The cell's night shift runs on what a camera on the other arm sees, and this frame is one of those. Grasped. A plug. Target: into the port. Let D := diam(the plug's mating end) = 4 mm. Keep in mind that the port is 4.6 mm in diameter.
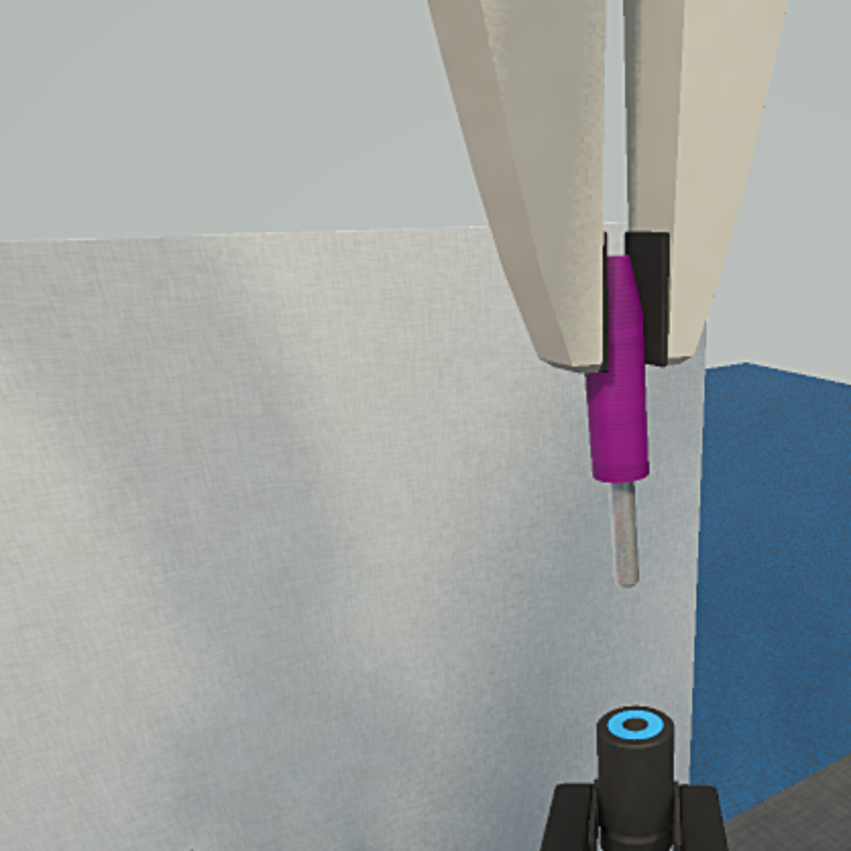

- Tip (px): [627, 584]
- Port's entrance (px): [635, 724]
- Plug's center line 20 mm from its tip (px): [620, 461]
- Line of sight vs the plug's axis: 66.0°
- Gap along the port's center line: 24.9 mm
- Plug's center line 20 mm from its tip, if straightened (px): [625, 460]
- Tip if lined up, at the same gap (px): [634, 590]
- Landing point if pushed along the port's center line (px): [628, 716]

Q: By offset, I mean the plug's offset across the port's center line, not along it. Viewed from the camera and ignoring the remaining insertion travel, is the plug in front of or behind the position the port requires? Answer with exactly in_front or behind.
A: behind

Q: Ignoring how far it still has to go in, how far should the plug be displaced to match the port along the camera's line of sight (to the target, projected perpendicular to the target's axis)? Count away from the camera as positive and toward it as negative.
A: -2.7 mm

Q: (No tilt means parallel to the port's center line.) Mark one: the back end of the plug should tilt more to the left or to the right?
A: right

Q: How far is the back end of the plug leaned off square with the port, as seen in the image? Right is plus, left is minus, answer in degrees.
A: -2.4°

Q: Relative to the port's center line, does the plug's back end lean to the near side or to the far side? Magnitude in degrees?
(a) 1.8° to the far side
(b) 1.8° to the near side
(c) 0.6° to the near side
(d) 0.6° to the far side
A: b

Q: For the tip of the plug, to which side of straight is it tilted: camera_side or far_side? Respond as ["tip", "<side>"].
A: ["tip", "far_side"]

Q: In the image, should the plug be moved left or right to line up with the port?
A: Right

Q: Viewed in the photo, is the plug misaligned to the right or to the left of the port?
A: Left
